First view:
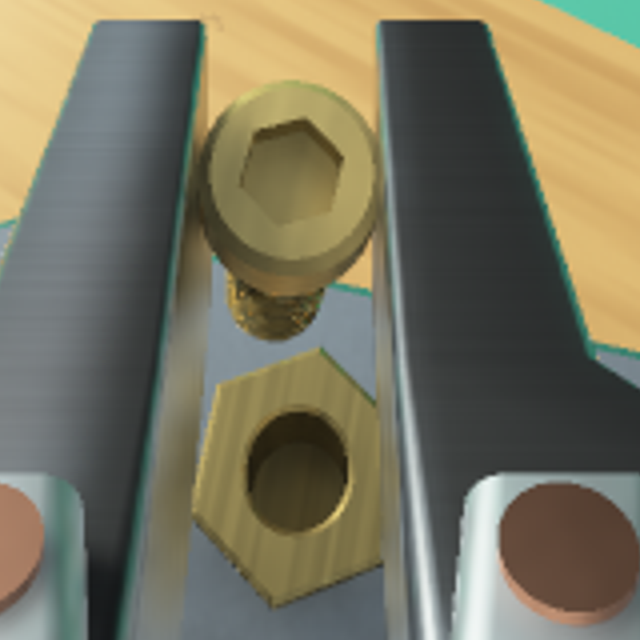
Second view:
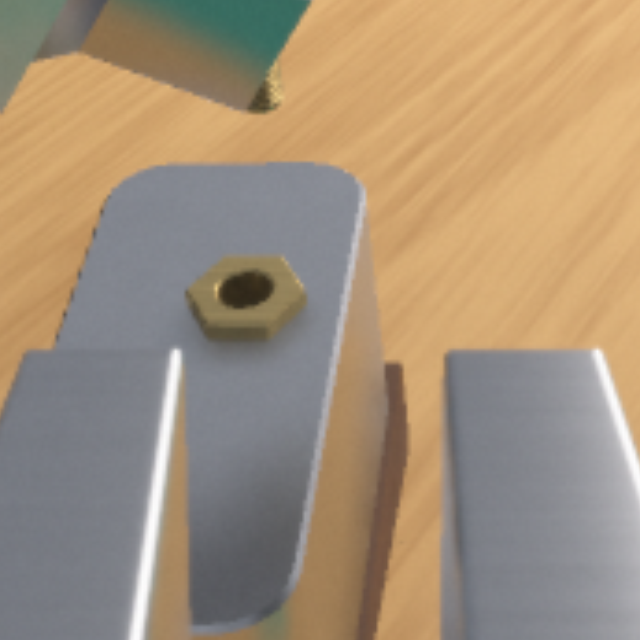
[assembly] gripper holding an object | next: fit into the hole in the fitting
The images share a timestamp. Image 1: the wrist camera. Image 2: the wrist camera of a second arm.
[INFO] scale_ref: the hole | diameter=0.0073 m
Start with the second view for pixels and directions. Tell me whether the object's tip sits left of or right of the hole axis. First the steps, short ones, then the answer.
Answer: Leading end at [260, 100], hole at [244, 288]
Gap along the axis ≈ 27.4 mm
Pushed straight in, it lands at [282, 277]
Its miss has a component of 39.3 px right
Scale that way ≈ 7.67 px/mm
Offset = 39.3 / 7.67 = 5.1 mm
=> Right
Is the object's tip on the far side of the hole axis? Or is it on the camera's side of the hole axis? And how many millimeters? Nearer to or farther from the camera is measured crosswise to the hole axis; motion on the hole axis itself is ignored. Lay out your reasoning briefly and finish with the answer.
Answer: Leading end at [260, 100], hole at [244, 288]
Gap along the axis ≈ 27.4 mm
Pushed straight in, it lands at [282, 277]
Its miss has a component of 4.8 px away from the camera
Scale that way ≈ 4.86 px/mm
Offset = 4.8 / 4.86 = 1.0 mm
=> Far side, 1.0 mm
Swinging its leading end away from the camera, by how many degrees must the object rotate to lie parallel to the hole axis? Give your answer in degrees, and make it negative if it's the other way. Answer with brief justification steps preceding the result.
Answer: If it were straight, the object would be seen about 57° from end-on
It's seen about 53° from end-on
Its tail end leans 57 - 53 = 4° towards the camera, so its leading end points away from the camera
=> -4
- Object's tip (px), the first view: [274, 288]
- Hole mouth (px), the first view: [297, 469]
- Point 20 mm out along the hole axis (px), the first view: [293, 411]
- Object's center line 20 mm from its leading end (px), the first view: [290, 181]
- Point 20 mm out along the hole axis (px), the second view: [227, 160]
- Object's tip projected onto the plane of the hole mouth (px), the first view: [282, 387]
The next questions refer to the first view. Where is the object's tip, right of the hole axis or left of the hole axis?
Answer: Left
